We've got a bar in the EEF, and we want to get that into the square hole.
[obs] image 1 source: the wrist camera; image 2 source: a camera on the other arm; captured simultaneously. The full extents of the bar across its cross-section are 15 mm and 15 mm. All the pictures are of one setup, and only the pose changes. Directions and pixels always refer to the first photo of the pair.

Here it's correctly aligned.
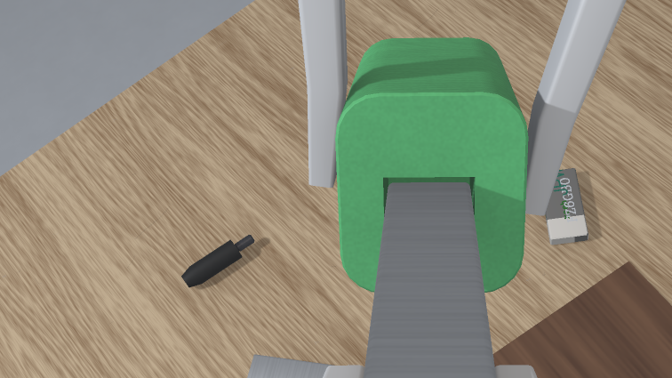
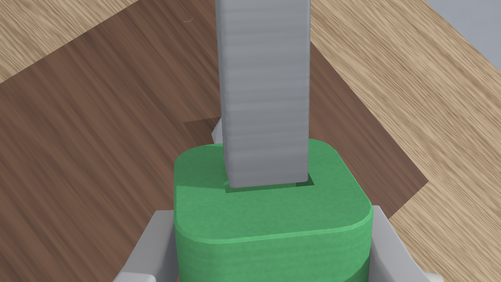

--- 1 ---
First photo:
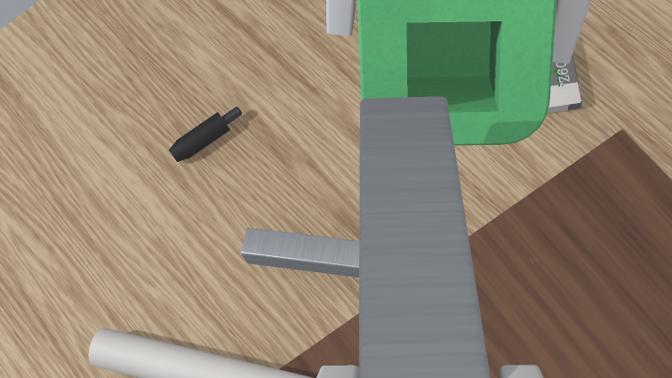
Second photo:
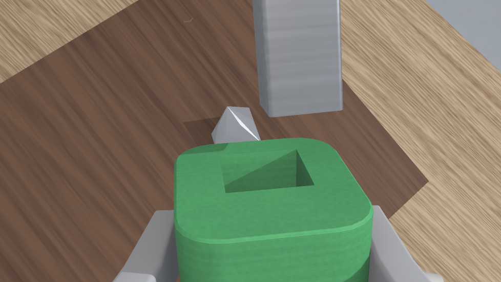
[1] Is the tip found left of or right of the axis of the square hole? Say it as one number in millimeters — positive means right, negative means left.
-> -9.7
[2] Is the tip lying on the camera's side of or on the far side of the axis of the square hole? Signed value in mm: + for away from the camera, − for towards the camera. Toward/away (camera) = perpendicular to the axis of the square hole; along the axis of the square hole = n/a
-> 8.2
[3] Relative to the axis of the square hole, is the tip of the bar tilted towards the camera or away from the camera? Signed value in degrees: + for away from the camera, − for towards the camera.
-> -7.9

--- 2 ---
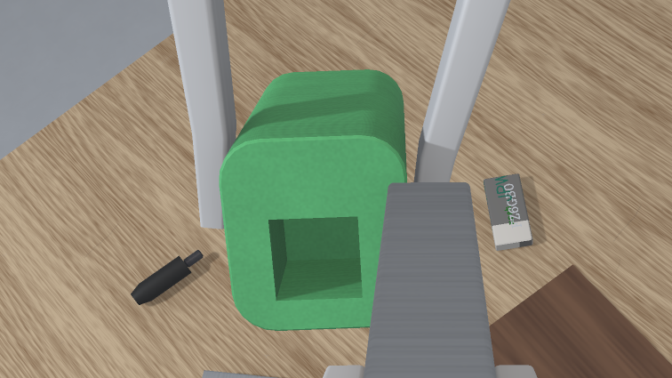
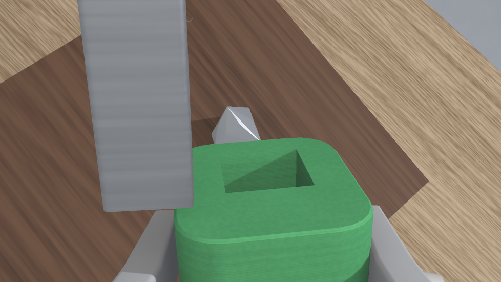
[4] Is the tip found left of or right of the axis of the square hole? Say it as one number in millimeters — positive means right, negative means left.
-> 20.7
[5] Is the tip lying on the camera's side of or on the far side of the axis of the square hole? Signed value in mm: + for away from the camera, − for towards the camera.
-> -9.8
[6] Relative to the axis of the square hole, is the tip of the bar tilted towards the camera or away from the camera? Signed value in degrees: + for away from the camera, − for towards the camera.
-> 0.2

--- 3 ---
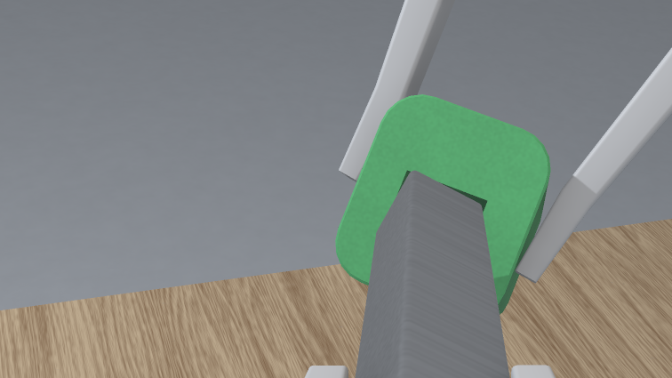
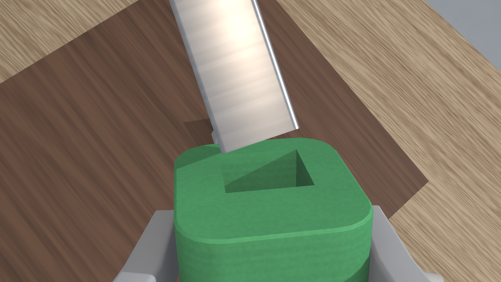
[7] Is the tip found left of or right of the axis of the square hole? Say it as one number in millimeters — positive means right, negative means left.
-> 0.2
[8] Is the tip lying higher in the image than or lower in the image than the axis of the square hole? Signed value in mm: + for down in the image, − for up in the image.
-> -0.1
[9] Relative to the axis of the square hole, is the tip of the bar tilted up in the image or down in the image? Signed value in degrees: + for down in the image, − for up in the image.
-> -27.0

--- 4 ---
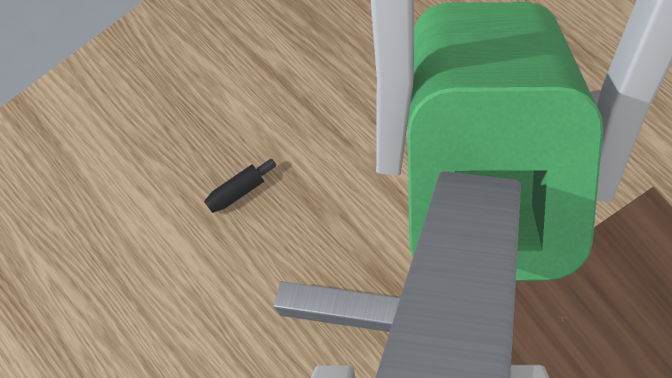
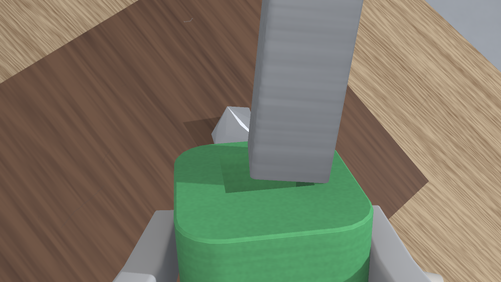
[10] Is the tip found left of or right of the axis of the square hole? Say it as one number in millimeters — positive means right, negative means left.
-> -4.4
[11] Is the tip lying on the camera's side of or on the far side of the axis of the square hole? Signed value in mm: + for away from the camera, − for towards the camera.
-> -1.0
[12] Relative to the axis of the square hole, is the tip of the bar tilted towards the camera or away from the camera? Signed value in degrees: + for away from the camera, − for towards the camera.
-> 6.2
